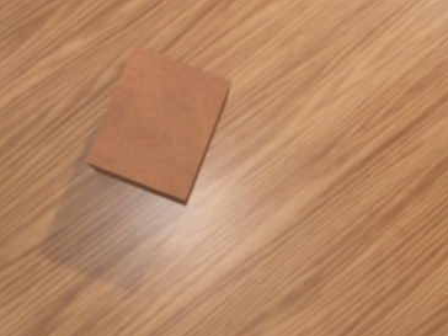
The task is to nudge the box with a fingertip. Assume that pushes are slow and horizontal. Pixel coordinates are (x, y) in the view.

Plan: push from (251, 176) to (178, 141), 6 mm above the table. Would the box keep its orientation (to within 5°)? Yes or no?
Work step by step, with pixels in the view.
In the view, it goes mostly left.
The center of mass is at (161, 128). Projected to the push's height, it's at (162, 134).
The push's line passes through the center of mass.
Pushing left, through the center of mass, slides it with almost no turn.
Answer: Yes
